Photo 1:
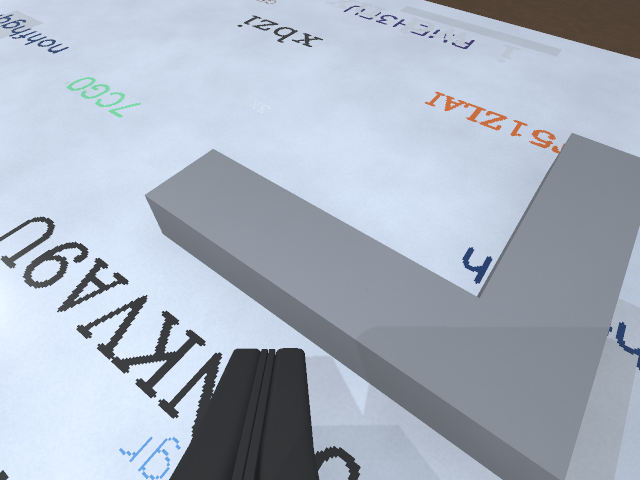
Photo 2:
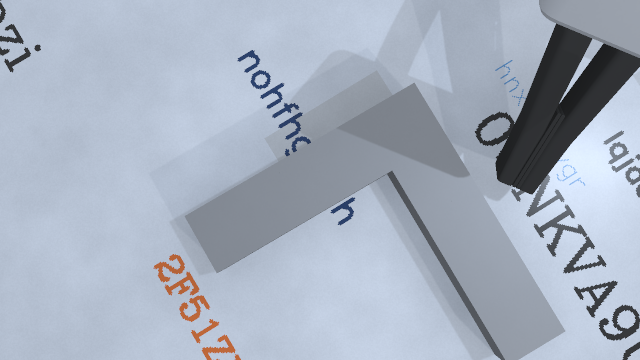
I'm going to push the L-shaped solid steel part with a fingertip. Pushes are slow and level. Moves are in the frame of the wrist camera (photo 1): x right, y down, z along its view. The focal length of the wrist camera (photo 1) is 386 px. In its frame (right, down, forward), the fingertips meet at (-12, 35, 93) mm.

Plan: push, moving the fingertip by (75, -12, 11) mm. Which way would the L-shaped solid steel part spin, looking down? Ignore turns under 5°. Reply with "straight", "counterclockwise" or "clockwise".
counterclockwise
